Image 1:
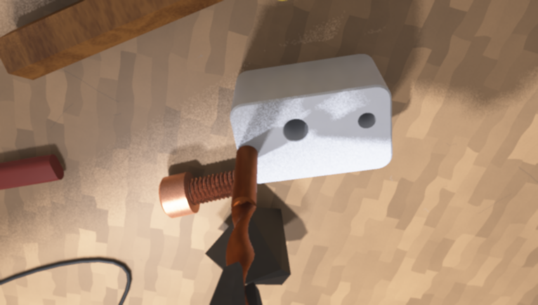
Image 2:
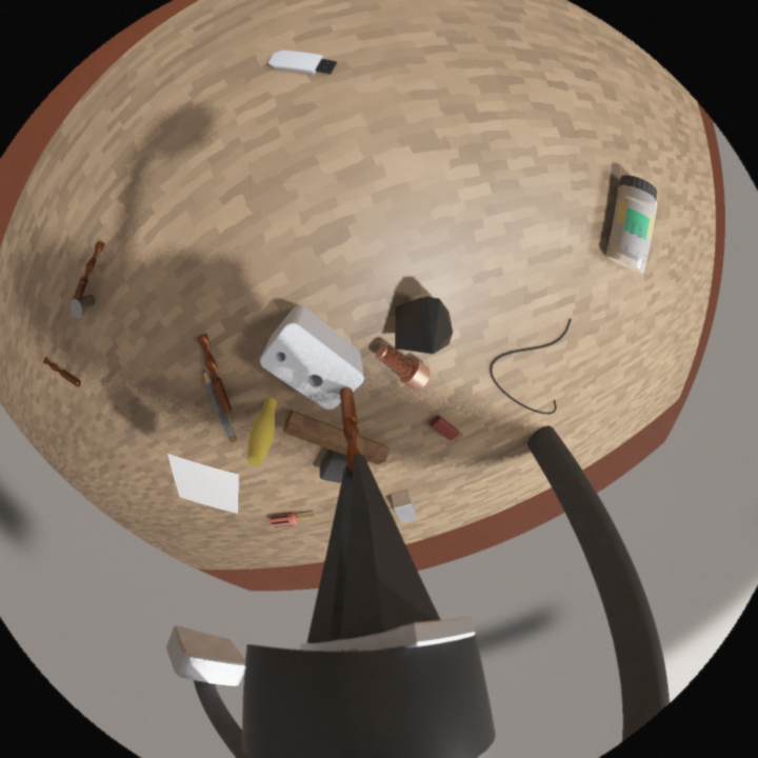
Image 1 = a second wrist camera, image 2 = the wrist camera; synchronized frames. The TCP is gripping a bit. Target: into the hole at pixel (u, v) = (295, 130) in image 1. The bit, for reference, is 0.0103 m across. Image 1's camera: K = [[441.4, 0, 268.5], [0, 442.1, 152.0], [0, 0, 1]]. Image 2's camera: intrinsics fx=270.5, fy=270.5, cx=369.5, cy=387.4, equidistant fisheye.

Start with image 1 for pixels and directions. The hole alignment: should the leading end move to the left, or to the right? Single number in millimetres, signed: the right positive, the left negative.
22.8
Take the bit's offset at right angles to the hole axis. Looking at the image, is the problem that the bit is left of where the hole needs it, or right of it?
It's left of it.
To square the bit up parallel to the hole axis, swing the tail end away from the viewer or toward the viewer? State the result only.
toward
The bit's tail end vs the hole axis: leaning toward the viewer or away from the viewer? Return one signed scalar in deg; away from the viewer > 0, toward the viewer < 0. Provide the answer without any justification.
3
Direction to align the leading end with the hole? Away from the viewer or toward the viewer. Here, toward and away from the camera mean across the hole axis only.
toward
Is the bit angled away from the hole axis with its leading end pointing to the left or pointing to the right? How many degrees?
0 degrees
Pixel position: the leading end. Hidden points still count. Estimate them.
(247, 152)
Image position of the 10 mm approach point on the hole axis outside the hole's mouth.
(296, 141)
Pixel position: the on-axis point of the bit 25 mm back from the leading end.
(244, 186)
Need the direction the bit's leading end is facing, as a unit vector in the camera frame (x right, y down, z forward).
[0.00, -0.58, 0.81]
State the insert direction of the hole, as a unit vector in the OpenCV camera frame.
[0.01, -0.53, 0.85]
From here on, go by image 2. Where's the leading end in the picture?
(346, 391)
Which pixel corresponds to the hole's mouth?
(315, 381)
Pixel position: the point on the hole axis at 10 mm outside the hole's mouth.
(314, 388)
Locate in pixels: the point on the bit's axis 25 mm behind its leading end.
(348, 411)
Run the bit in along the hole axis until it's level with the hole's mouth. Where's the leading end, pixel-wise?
(346, 391)
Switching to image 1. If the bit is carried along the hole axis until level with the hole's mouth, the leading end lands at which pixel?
(247, 152)
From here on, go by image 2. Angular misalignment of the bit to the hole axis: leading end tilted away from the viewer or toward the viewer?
away
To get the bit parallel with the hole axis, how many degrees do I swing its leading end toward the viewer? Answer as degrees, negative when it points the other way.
3
